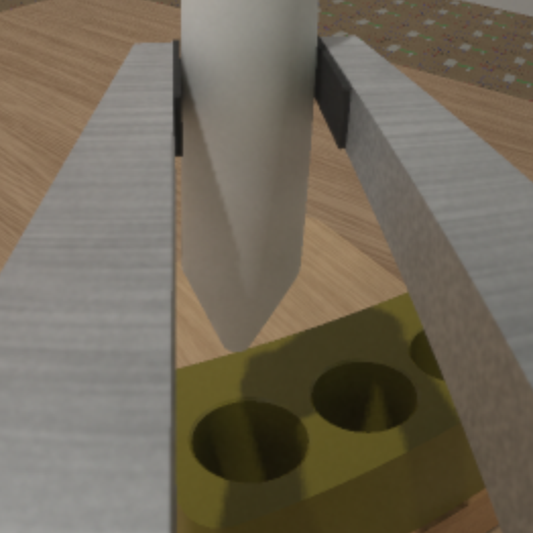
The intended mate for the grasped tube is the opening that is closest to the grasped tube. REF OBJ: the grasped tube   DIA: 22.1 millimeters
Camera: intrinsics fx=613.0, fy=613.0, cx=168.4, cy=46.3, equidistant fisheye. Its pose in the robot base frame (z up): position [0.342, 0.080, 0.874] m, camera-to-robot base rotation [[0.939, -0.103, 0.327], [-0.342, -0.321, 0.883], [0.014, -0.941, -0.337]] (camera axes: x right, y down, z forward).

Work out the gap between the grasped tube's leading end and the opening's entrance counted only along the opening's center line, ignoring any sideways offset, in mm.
26 mm

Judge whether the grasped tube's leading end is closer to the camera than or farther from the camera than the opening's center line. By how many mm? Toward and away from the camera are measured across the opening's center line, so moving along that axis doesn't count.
farther, 3 mm

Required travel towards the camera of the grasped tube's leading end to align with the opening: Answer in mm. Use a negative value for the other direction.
3

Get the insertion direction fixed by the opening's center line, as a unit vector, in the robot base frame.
[0.00, -0.16, -0.99]

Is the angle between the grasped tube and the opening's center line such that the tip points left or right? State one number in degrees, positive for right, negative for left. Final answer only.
-2

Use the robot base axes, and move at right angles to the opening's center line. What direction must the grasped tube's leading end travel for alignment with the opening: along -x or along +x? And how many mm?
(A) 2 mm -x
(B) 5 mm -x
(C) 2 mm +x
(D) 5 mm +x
C

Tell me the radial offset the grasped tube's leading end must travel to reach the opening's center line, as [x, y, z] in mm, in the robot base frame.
[1.8, -4.4, 0.7]

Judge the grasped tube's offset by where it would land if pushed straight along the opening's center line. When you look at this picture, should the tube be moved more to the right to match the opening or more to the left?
right

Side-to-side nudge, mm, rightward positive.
4 mm

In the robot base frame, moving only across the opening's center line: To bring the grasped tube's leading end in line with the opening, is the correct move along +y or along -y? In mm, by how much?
-y, 4 mm

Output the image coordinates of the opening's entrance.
(250,437)

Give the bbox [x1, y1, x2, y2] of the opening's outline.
[191, 399, 308, 480]

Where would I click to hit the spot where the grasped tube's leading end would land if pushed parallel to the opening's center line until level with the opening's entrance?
(234,427)

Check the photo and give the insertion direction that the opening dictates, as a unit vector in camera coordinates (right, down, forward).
[0.04, 0.98, 0.19]

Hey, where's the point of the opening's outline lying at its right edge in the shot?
(309,436)

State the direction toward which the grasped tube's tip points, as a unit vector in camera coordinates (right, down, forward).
[0.01, 0.98, 0.22]
